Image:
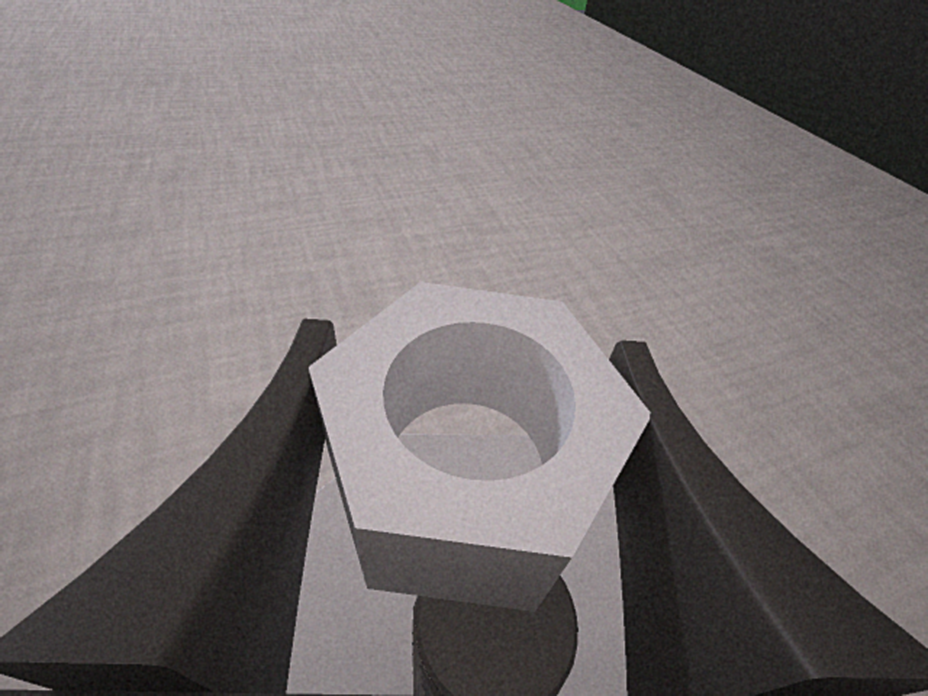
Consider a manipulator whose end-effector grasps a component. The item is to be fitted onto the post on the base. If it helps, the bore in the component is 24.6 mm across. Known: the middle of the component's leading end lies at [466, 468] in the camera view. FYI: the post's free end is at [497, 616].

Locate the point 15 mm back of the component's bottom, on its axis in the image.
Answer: [476, 414]
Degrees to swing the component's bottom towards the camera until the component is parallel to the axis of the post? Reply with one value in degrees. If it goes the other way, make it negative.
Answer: 2
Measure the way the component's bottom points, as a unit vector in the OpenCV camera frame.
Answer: [-0.10, 0.68, 0.73]
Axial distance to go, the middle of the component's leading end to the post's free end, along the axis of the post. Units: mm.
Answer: 6.5 mm
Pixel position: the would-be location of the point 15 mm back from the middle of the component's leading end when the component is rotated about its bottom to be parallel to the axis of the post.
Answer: [474, 411]
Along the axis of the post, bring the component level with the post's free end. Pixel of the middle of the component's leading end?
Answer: [463, 488]
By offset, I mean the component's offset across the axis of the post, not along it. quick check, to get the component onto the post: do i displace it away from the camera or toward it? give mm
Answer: toward the camera, 17.6 mm
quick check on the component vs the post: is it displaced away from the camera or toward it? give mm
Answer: away from the camera, 17.6 mm
